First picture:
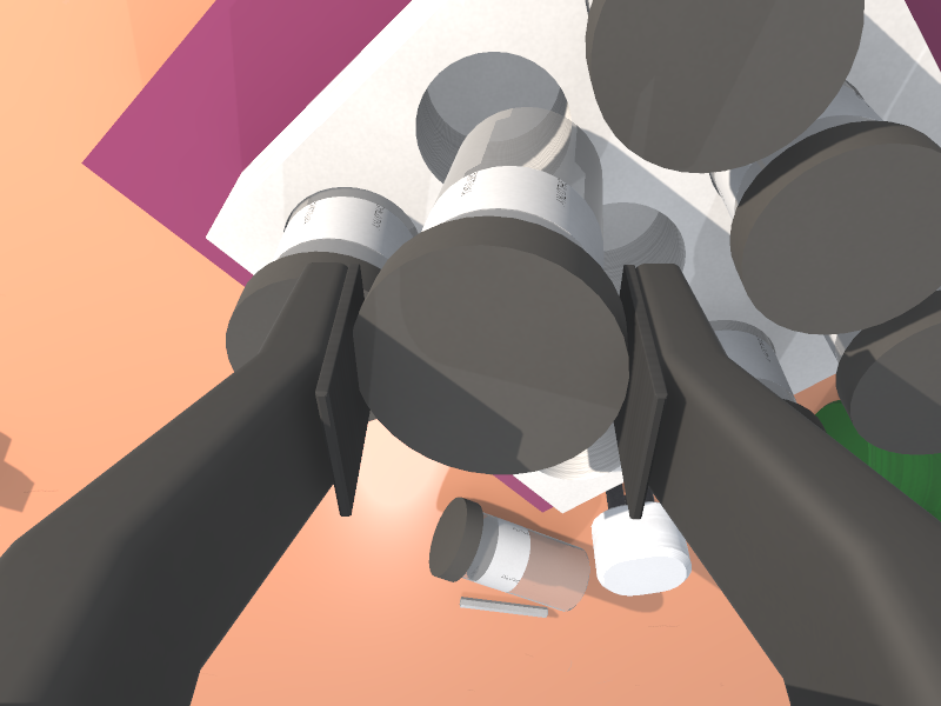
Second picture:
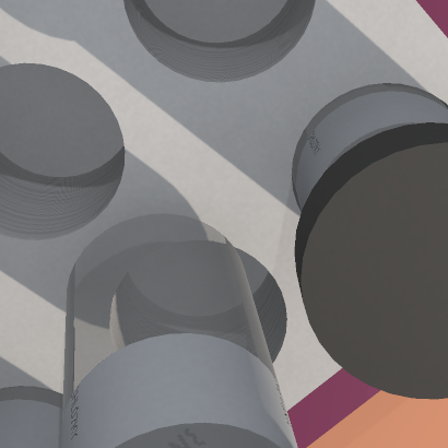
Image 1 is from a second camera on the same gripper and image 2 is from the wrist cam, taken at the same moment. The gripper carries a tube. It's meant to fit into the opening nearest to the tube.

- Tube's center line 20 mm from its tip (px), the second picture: [169, 382]
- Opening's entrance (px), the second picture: [198, 322]
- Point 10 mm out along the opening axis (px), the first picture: [493, 157]

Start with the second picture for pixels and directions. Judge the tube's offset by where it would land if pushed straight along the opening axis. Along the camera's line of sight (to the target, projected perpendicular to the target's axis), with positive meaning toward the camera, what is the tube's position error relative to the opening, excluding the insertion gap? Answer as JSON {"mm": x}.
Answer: {"mm": 7.0}

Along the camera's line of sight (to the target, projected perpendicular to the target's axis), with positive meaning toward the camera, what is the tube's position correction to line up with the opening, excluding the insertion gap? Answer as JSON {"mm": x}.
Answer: {"mm": -7.0}
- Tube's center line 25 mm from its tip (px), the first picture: [513, 244]
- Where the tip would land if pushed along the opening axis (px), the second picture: [158, 277]
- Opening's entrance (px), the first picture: [493, 131]
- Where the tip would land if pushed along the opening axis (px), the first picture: [526, 171]
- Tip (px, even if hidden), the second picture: [157, 289]

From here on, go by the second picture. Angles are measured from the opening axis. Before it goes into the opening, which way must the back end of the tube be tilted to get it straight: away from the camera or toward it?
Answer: The back end must be tilted 6° toward the camera.
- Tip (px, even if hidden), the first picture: [527, 180]

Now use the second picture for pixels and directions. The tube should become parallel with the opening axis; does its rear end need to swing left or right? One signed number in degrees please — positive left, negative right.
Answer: 7

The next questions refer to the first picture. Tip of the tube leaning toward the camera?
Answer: No

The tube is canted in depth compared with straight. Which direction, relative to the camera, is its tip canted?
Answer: Away from the camera
